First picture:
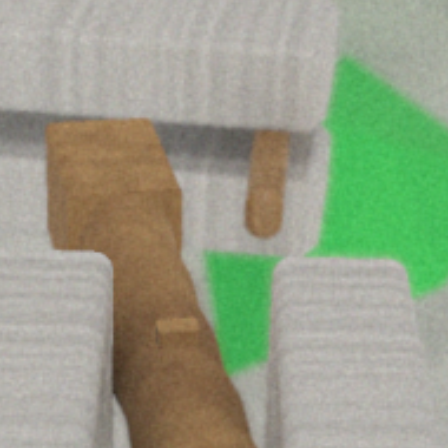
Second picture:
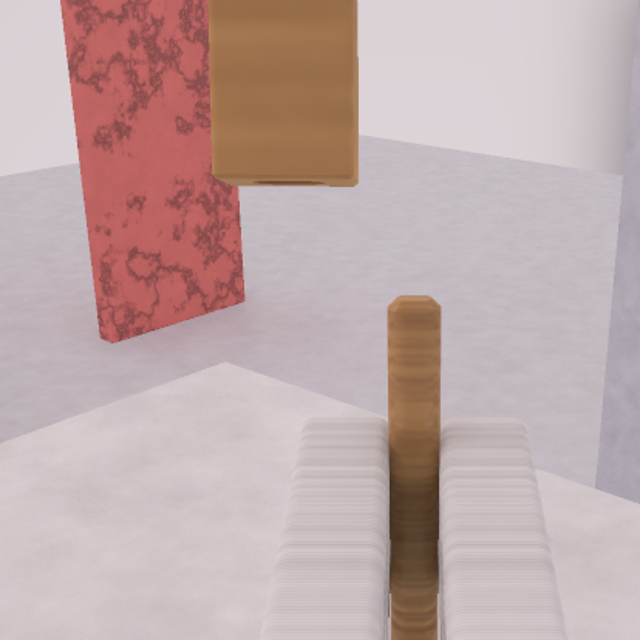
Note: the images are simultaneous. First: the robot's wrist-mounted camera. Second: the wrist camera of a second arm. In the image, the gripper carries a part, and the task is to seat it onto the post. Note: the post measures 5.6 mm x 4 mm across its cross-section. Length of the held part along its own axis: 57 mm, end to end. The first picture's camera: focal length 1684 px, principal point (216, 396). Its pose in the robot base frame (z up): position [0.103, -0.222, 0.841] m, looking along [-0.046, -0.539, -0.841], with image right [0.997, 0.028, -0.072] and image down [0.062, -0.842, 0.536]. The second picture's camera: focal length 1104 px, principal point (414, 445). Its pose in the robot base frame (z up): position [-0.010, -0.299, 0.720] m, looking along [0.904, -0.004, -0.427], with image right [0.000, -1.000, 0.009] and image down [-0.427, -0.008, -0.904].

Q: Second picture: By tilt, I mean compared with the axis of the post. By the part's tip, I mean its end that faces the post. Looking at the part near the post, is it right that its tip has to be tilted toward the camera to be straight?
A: No

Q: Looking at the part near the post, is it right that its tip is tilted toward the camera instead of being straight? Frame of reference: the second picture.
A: Yes

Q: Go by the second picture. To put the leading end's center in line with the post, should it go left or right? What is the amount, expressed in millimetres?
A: right, 11.4 mm

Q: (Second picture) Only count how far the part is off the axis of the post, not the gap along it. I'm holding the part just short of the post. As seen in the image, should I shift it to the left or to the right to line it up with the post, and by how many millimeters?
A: To the right, 11.4 mm

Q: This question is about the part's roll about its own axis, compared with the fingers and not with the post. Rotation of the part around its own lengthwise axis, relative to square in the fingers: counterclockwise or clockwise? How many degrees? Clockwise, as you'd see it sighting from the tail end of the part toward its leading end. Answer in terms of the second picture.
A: clockwise, 0.1 deg

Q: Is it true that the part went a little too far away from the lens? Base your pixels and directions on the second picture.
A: No

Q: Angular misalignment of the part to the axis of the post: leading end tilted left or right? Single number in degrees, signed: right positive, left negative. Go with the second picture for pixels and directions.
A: -1.1
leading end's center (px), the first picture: (98, 176)
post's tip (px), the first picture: (263, 219)
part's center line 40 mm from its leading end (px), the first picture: (179, 408)
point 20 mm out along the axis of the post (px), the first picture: (252, 313)
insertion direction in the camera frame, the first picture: [0.07, -0.53, 0.85]
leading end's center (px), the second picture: (288, 182)
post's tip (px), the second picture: (414, 297)
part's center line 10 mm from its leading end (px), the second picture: (287, 59)
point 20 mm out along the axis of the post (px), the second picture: (414, 95)
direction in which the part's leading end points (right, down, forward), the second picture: [-0.01, 0.99, 0.16]
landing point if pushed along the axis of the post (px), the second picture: (296, 348)
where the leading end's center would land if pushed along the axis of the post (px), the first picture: (118, 114)

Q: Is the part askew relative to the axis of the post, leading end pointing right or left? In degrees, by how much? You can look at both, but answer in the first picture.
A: left, 15.8 deg

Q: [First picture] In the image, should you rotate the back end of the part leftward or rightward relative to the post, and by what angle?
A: Leftward, 15.8°

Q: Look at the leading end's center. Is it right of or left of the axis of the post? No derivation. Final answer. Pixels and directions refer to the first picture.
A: left

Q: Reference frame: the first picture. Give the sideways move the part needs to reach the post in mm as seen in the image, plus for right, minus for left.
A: +16.4 mm
